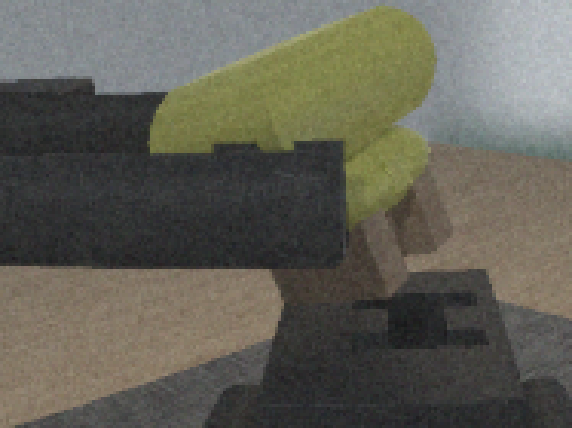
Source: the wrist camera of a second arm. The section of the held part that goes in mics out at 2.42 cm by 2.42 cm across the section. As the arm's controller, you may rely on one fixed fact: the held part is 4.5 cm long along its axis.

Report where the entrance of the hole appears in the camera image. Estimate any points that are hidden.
(417, 319)

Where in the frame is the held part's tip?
(371, 271)

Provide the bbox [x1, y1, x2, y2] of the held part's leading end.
[298, 238, 444, 304]

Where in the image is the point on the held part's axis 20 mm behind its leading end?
(331, 173)

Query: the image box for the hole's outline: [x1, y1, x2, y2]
[350, 292, 486, 349]

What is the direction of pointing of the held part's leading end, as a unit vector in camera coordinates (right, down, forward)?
[0.35, 0.93, 0.12]

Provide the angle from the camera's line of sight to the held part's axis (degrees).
71

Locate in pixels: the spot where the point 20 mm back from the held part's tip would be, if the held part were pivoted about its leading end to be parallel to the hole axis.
(367, 167)

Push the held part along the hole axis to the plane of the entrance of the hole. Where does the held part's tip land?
(373, 319)

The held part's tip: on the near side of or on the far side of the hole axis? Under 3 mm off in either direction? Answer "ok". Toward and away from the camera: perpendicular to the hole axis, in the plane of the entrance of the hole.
ok

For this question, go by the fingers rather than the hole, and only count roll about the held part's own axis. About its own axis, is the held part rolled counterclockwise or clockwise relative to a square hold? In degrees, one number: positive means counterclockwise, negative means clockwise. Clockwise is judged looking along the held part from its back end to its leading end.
-32

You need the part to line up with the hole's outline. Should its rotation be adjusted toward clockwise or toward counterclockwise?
It should be adjusted toward counterclockwise.

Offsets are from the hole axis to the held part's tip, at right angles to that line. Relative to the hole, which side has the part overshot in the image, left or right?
Left

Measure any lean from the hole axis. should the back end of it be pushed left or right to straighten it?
right

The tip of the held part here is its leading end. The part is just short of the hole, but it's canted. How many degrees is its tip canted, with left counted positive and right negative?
-19°

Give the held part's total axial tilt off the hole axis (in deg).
19
